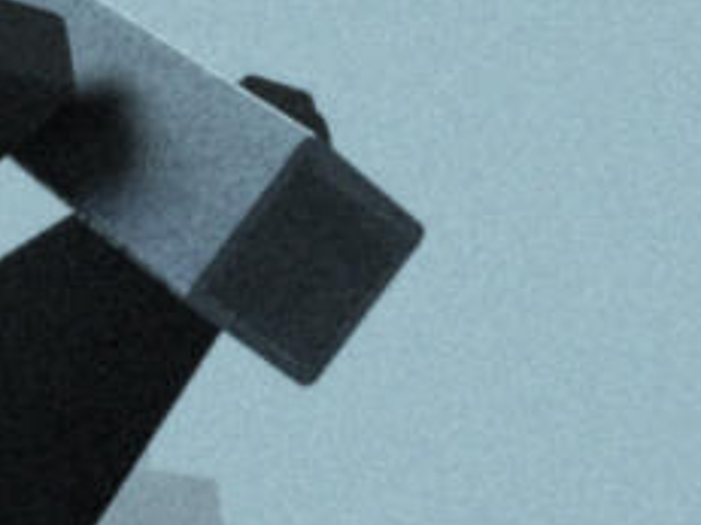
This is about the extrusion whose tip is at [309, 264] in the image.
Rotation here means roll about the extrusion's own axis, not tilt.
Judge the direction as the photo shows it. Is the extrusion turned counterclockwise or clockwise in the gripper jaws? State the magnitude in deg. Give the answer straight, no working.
19° clockwise
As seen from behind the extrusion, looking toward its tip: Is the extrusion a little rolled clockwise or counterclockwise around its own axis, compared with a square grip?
Counterclockwise
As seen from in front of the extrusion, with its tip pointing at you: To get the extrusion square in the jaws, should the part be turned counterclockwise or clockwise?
Counterclockwise
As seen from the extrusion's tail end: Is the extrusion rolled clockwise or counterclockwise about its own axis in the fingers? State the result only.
Counterclockwise
